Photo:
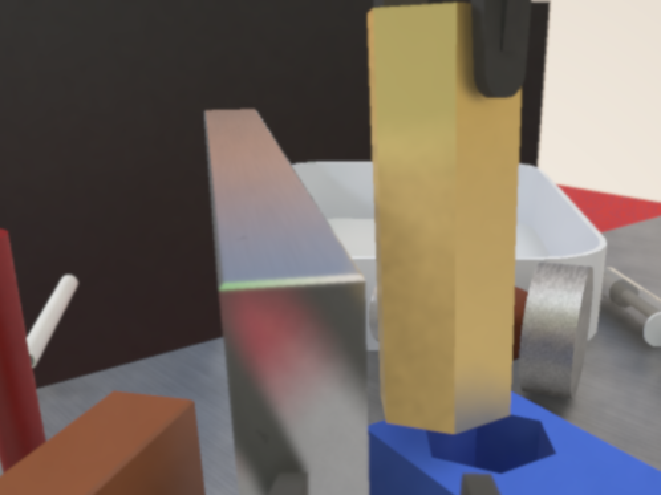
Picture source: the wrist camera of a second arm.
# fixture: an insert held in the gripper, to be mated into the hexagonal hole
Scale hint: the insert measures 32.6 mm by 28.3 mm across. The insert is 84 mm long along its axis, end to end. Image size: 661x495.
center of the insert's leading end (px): (443, 405)
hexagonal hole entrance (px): (488, 438)
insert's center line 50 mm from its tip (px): (442, 187)
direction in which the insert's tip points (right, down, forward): [0.03, 0.92, 0.38]
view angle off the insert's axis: 67 deg
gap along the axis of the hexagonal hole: 8.4 mm
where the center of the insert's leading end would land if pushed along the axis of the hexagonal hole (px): (442, 436)

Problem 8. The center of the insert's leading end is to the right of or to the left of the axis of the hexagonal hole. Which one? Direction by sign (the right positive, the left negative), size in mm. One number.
-11.0

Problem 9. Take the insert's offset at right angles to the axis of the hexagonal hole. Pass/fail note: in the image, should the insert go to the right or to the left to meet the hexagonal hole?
To the right

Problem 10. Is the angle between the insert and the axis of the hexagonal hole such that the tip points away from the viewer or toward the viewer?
toward

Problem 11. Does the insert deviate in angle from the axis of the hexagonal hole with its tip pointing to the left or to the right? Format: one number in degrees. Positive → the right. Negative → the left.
2

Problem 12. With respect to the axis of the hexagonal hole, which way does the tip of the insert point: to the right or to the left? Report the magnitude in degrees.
right, 2 deg

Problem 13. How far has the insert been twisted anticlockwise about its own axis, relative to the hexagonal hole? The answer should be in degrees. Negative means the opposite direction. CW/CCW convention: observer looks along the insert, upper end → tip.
2
